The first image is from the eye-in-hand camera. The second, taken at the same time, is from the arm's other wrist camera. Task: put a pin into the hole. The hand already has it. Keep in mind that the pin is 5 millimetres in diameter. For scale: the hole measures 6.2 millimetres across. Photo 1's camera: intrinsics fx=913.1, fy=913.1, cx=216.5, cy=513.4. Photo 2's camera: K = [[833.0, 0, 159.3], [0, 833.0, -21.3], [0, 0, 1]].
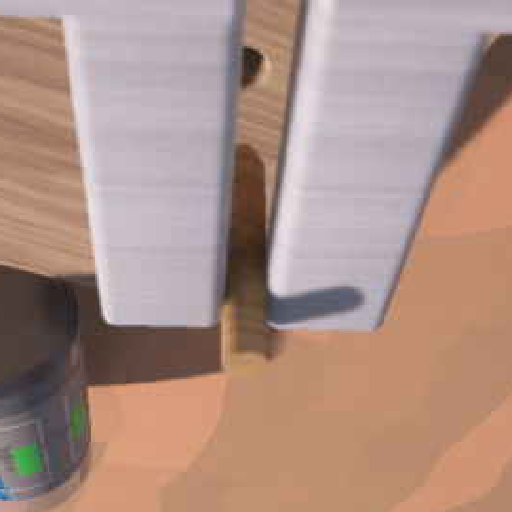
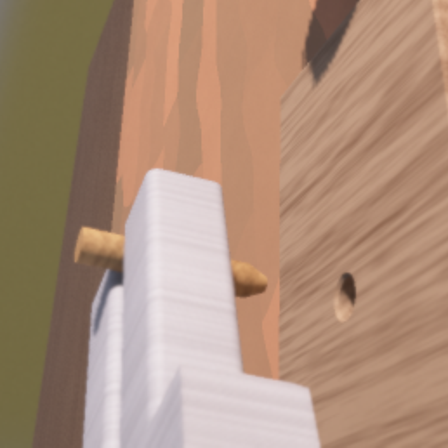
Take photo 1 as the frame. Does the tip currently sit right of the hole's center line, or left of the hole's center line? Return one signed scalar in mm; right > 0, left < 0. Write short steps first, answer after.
Tip at (243, 149), hole at (241, 69)
Gap along the axis ≈ 13.3 mm
Pushed straight in, it lands at (242, 63)
Its miss has a component of 1.4 px right
Scale that way ≈ 8.21 px/mm
Offset = 1.4 / 8.21 = 0.2 mm
Answer: 0.2
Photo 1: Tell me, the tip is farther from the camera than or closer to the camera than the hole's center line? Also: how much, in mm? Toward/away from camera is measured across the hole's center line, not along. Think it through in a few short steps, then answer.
Photo 1: tip at (243, 149), hole at (241, 69)
Photo 2: tip at (264, 284), hole at (344, 296)
Let g be the gap along the axis, d the offset away from photo 1's camera, and s the offset to the right in photo 1
s ≈ 0.2 mm
In photo 1 it looks 8.4 mm out along the axis: 0.68 g + 0.74 d = 8.4
In photo 2 it looks 0.7 mm across the axis (down is positive): -0.66 d + 0.75 s = 0.7
Solving: g = 13.3 mm, d = -0.8 mm
Answer: 0.8 mm closer
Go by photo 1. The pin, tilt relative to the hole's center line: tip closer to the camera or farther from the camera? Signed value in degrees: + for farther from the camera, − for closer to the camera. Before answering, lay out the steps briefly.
If it were straight, the pin would be seen about 47° from end-on
It's seen about 47° from end-on
Its tail end leans 47 - 47 = 0°
Answer: 0
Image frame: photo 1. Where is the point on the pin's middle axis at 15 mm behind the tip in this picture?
(244, 256)
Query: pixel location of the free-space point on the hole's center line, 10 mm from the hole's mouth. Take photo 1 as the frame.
(241, 133)
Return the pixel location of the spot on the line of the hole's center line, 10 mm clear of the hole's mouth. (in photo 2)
(284, 283)
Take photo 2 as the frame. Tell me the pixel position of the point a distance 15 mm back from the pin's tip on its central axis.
(169, 264)
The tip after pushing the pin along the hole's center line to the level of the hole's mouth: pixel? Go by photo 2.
(345, 302)
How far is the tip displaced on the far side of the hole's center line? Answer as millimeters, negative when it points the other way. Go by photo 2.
-0.6
